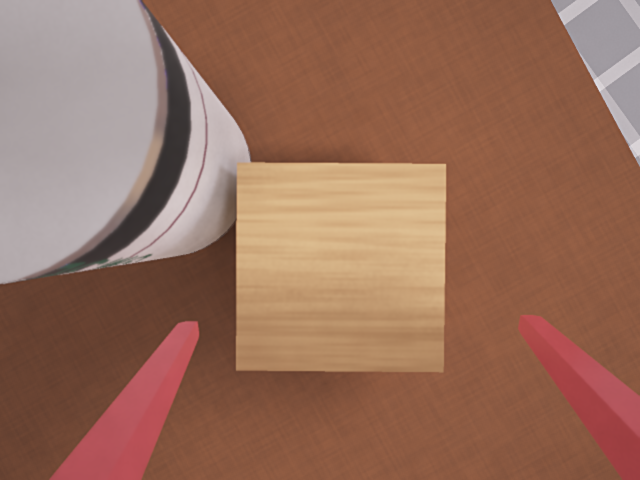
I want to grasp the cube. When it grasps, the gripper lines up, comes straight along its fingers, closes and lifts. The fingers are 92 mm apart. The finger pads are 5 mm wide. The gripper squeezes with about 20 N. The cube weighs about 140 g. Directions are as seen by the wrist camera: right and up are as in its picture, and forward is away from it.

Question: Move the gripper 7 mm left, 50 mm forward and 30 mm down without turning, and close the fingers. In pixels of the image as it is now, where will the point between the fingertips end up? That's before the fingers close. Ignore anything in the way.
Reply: (328, 375)

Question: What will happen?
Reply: The fingers miss it, and close on air.
